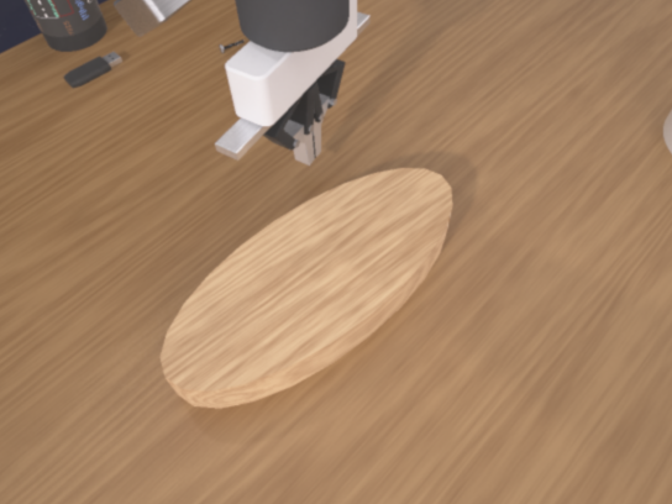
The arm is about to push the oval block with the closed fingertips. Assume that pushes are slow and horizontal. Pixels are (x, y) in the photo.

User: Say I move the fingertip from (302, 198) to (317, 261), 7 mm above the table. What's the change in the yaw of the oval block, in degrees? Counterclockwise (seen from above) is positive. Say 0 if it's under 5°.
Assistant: 0
